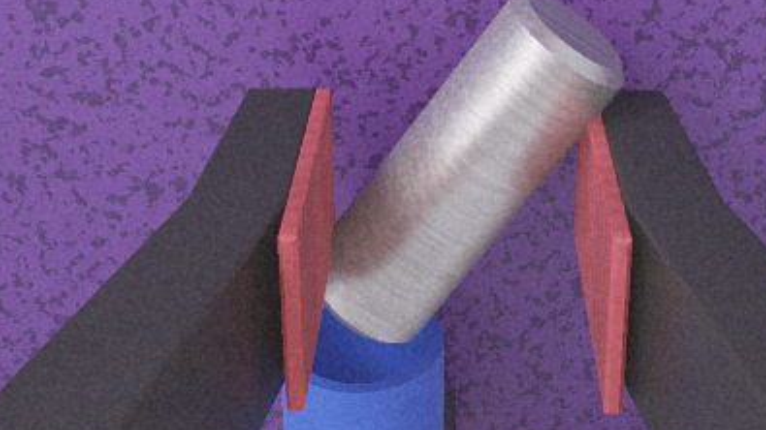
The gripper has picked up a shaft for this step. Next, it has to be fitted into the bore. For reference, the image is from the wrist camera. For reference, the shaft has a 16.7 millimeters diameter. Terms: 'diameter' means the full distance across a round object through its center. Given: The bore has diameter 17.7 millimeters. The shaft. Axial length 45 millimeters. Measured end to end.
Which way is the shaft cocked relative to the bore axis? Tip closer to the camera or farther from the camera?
Farther
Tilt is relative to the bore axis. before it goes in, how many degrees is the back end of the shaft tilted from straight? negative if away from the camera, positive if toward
+4°
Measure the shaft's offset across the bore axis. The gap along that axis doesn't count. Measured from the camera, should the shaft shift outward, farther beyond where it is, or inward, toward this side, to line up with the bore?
Outward
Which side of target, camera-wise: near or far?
Near.
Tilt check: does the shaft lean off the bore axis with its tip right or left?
Left
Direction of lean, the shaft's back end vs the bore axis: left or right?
Right
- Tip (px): [359, 299]
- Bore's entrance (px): [362, 339]
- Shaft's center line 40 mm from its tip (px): [548, 63]
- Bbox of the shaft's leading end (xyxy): [314, 258, 403, 341]
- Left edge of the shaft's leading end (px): [314, 276]
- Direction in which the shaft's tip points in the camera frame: [-0.58, 0.77, 0.27]
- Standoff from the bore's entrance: 7.0 mm
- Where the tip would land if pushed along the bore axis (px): [360, 345]
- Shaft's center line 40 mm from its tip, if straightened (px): [352, 4]
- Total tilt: 35°
